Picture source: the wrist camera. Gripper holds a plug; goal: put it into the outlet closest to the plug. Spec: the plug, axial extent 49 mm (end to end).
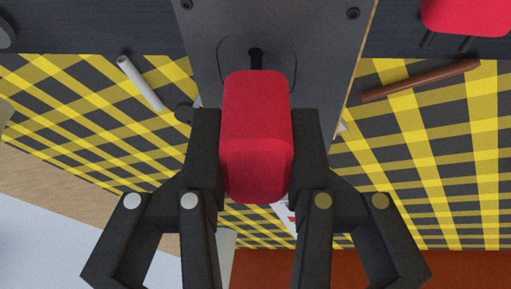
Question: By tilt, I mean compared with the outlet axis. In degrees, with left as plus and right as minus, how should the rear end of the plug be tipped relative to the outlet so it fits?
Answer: +7.2°
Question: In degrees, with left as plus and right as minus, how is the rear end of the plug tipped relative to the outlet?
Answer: -7.2°
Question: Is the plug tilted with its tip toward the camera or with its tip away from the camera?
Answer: It's tilted 7.5° with its tip away from the camera.
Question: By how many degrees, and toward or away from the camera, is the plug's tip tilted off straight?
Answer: 7.5 degrees, away from the camera.
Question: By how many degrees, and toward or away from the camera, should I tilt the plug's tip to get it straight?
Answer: 7.5 degrees, toward the camera.
